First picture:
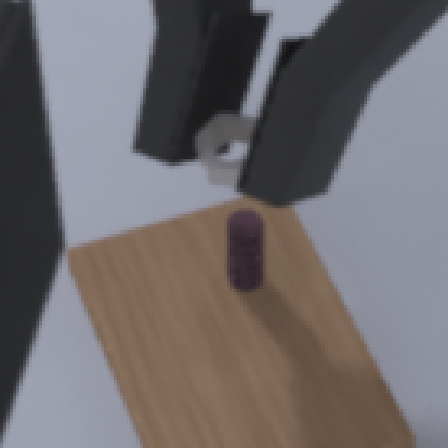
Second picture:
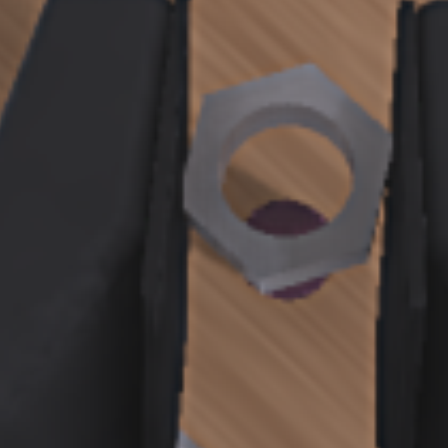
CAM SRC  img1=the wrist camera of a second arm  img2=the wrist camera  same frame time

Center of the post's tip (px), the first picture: (245, 222)
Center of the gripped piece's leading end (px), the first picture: (234, 160)
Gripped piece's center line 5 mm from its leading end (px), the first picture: (232, 141)
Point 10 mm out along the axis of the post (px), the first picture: (244, 180)
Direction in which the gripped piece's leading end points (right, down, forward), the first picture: [-0.01, 0.56, 0.83]
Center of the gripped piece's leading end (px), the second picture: (287, 189)
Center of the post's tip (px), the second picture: (286, 249)
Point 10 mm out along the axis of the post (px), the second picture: (286, 249)
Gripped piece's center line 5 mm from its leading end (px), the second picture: (286, 170)
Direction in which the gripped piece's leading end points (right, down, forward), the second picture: [0.06, 0.21, 0.98]
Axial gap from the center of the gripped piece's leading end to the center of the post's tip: 17.5 mm
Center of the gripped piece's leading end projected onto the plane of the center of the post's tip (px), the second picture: (287, 197)
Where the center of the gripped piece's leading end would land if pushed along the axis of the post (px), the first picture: (236, 235)
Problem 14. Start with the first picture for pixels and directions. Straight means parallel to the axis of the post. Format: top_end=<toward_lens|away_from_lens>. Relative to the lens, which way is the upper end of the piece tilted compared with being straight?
top_end=toward_lens
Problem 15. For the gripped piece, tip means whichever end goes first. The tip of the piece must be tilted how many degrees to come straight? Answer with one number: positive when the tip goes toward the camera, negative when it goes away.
+9°
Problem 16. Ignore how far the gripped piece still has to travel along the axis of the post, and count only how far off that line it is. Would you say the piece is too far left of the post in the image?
Yes
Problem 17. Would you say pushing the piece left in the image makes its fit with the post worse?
Yes
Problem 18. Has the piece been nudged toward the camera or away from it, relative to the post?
Toward it
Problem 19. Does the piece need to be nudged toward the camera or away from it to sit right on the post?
Away from it
